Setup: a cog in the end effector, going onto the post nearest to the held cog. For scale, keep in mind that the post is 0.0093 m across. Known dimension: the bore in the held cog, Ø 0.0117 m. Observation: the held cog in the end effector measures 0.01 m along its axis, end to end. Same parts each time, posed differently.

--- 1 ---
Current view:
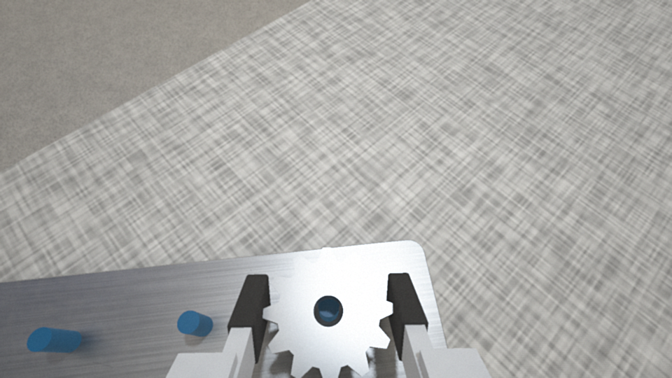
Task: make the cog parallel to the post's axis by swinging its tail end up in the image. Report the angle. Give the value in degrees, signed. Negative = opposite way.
0

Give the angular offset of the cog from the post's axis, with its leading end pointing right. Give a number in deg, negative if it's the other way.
0

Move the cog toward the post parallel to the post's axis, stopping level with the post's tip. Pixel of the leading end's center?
(328,316)

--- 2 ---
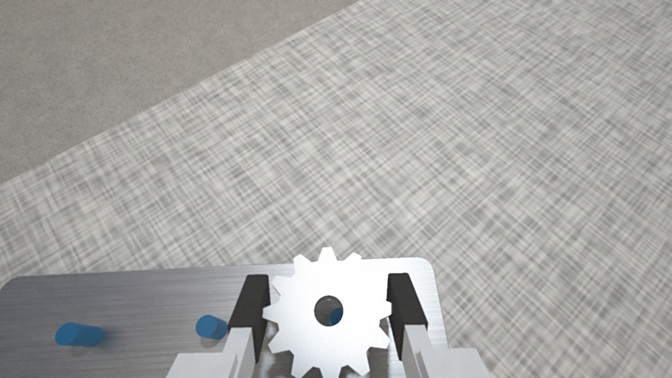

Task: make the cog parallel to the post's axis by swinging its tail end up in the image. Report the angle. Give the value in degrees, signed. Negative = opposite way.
0

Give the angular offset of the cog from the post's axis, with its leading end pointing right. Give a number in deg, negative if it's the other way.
-1

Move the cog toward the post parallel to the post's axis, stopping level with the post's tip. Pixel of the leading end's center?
(327,318)

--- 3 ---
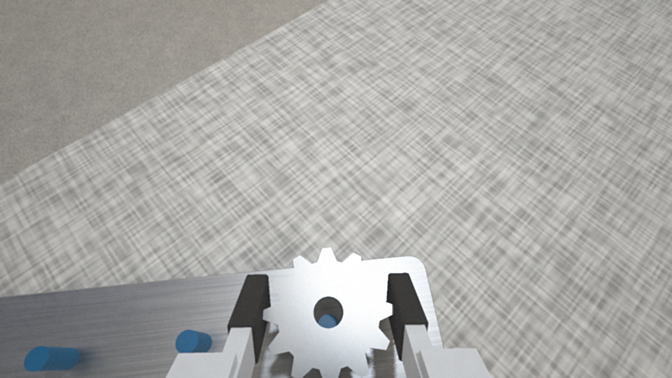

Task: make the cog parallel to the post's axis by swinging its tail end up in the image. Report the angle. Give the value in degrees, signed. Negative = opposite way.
2

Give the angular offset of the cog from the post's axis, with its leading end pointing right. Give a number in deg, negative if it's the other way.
0

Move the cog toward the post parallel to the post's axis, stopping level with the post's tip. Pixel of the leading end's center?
(328,317)

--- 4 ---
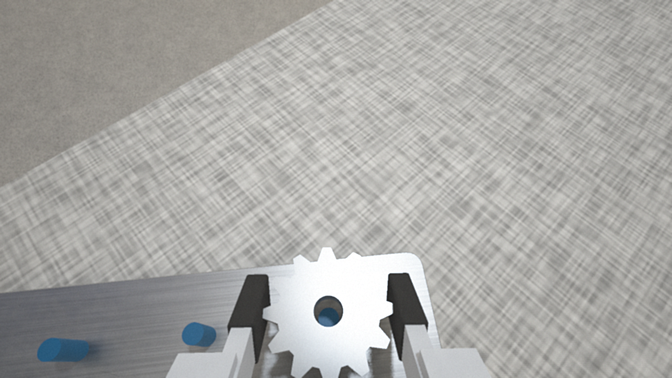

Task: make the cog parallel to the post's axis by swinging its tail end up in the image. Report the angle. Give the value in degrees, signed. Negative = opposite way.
0

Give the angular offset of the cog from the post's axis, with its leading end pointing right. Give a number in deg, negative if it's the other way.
0

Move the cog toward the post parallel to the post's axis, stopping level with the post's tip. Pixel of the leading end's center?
(328,318)

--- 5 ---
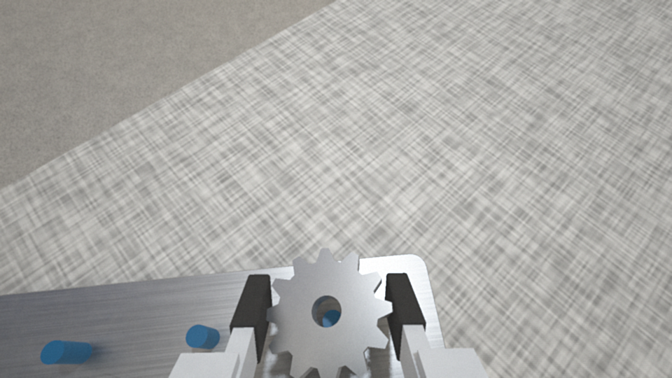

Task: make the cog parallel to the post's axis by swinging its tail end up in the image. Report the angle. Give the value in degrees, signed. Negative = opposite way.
0

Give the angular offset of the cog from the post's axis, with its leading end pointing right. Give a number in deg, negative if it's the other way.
9

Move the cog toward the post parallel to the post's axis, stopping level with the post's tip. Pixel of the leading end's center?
(330,318)

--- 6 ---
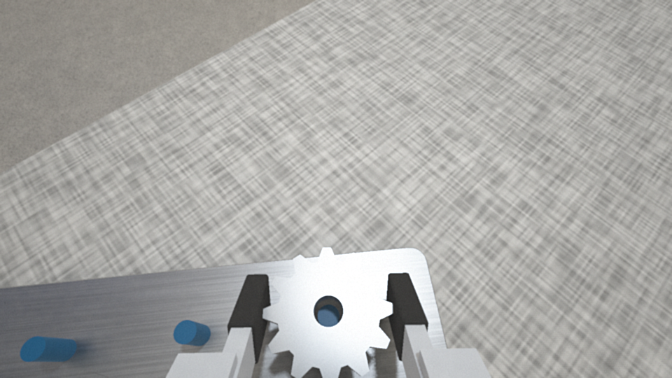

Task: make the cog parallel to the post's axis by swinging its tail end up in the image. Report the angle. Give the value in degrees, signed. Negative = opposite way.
0

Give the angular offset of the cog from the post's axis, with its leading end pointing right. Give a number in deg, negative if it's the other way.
0

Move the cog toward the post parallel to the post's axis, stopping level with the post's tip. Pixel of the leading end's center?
(328,315)

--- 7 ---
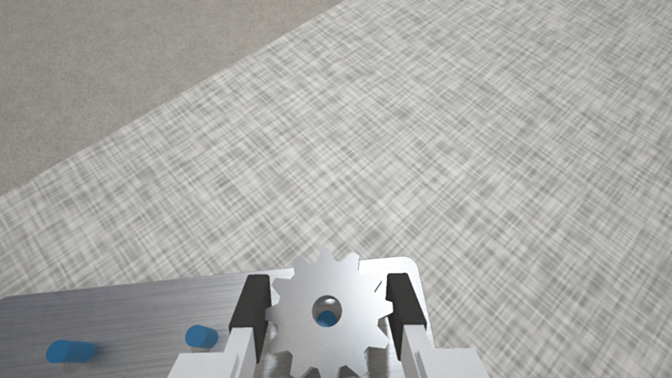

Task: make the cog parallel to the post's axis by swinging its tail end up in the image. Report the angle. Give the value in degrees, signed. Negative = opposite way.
0

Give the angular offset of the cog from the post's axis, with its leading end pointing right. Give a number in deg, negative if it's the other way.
7

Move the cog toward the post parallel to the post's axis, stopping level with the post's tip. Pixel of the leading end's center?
(329,319)

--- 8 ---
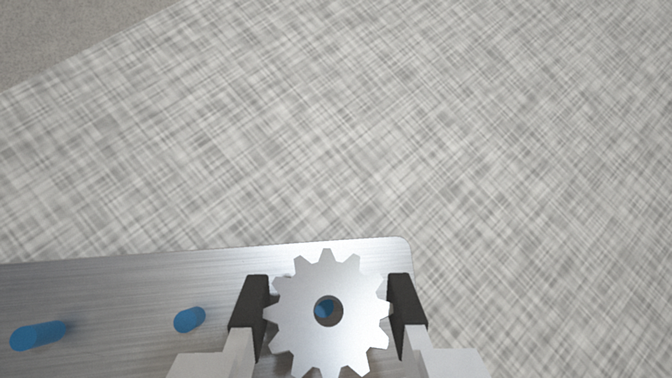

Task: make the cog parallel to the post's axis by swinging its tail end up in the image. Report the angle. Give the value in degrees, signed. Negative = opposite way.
-12

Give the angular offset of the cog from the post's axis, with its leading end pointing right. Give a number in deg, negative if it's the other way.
8

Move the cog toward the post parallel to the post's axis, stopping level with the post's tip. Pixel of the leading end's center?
(323,310)
